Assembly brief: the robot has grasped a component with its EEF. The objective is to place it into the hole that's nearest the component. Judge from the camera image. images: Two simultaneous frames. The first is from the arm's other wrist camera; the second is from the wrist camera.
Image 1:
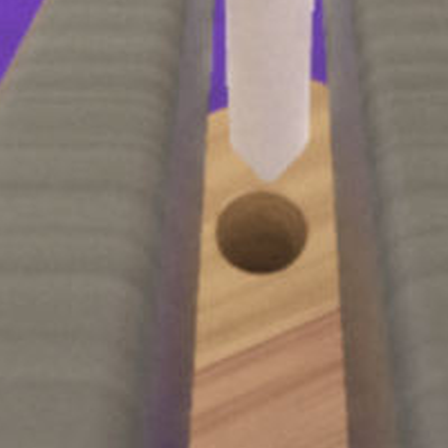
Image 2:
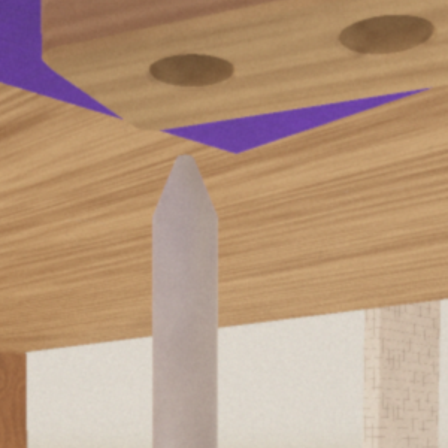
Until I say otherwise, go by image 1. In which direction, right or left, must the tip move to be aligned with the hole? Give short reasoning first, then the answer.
Tip at [268, 173], hole at [261, 229]
Gap along the axis ≈ 12.6 mm
Pushed straight in, it lands at [268, 224]
Its miss has a component of 7.3 px right
Scale that way ≈ 6.96 px/mm
Offset = 7.3 / 6.96 = 1.0 mm
Answer: Left
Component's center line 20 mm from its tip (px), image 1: [268, 84]
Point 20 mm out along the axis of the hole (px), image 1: [261, 147]
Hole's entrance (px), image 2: [191, 73]
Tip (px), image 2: [185, 157]
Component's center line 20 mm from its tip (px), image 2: [185, 285]
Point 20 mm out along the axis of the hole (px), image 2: [191, 203]
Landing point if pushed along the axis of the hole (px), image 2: [185, 75]

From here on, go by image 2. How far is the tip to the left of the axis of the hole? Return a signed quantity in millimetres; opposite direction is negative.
1.0

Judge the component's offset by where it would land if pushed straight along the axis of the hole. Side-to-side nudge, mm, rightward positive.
1.0 mm
